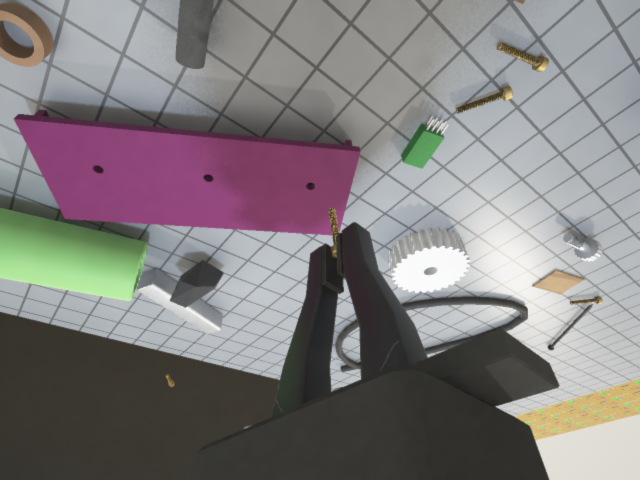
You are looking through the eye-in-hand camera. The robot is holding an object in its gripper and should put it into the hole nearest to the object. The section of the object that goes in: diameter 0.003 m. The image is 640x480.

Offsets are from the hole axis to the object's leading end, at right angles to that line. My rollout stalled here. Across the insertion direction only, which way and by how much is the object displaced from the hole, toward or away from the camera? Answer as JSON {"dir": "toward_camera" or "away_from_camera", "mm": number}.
{"dir": "toward_camera", "mm": 6.5}
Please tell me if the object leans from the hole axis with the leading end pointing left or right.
left
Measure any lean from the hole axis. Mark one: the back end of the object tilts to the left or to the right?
right
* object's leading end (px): (331, 210)
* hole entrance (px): (310, 186)
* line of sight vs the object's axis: 50°
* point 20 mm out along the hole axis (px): (311, 215)
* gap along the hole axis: 23.9 mm
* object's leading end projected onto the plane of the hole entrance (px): (328, 174)
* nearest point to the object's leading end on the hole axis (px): (312, 222)
